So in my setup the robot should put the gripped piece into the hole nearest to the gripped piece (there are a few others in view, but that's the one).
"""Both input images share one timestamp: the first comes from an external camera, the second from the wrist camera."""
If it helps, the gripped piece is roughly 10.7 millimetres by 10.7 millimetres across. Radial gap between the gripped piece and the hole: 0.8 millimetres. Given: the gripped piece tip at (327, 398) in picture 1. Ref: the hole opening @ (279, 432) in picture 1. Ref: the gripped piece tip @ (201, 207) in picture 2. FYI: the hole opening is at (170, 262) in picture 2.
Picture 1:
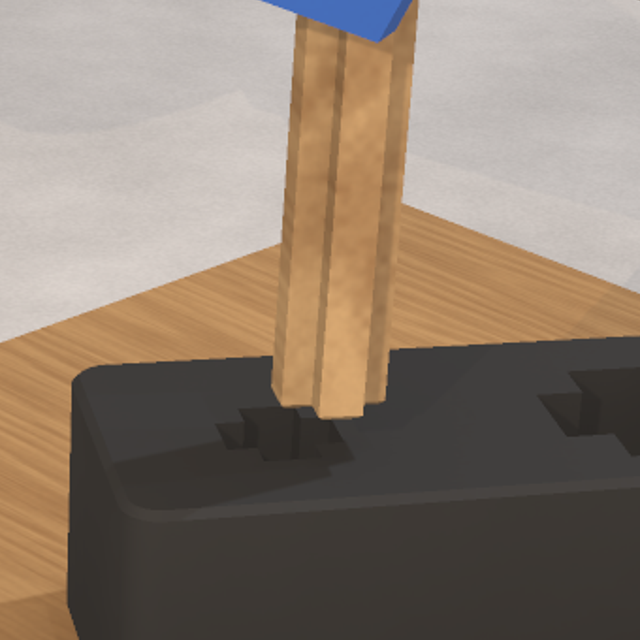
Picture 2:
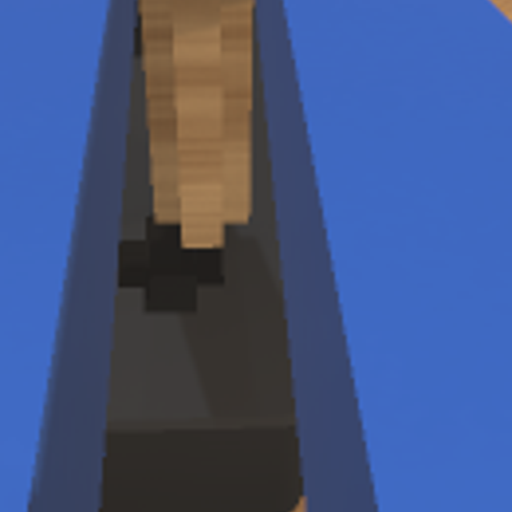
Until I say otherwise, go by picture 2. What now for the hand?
Move the gripped piece 3.8 mm left and 3.8 mm toward the camera. Then push it straight in.
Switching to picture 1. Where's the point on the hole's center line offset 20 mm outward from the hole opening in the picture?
(289, 253)
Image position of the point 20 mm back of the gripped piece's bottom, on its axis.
(341, 214)
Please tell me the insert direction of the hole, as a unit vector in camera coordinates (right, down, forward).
[-0.09, 0.92, 0.39]
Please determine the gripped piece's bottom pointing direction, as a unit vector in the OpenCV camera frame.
[-0.10, 0.92, 0.38]
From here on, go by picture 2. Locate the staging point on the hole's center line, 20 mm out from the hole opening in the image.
(166, 168)
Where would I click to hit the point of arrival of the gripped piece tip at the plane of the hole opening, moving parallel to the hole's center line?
(202, 231)
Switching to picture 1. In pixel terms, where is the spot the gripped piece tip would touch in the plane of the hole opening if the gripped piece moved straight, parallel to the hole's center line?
(324, 446)
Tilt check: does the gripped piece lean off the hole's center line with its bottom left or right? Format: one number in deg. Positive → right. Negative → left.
-1
